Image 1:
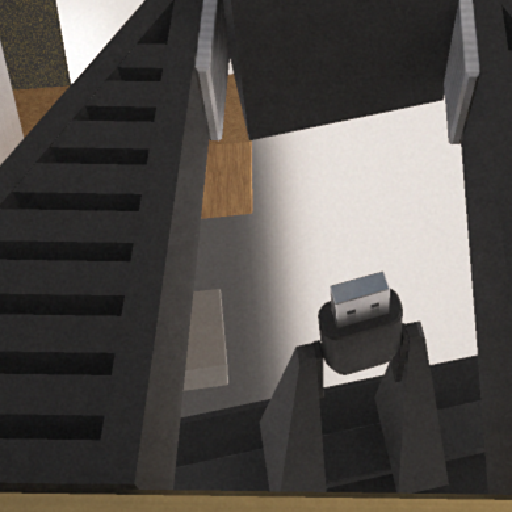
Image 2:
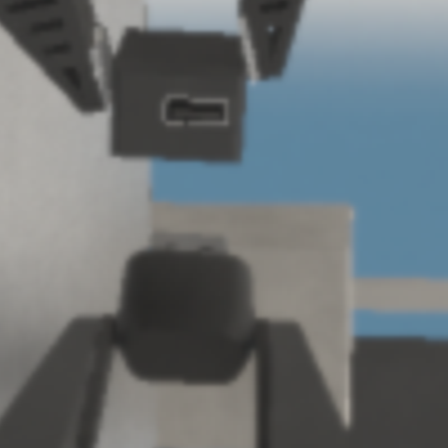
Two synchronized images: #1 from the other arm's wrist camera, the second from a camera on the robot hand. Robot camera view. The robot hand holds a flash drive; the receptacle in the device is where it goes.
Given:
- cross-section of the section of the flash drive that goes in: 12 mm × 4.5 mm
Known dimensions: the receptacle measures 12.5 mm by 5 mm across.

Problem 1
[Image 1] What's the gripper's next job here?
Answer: Shift the flash drive 1.9 mm to the left and 0.5 mm further from the camera. Then push it straight in.

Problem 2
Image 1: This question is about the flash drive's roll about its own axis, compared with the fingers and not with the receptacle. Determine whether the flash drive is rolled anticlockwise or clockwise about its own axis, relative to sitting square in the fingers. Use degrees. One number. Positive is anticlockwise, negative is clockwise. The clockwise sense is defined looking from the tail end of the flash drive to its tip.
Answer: -4
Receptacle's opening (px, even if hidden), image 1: (357, 73)
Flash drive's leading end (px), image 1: (359, 287)
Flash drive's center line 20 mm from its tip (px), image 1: (360, 326)
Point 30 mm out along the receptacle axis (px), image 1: (353, 182)
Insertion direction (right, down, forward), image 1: [0.00, -0.65, -0.76]
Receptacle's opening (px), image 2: (196, 111)
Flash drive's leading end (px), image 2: (188, 246)
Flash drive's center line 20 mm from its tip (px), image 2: (186, 303)
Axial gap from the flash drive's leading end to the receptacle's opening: 69.9 mm
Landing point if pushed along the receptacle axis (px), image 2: (204, 107)
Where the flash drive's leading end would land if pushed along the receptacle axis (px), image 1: (369, 76)
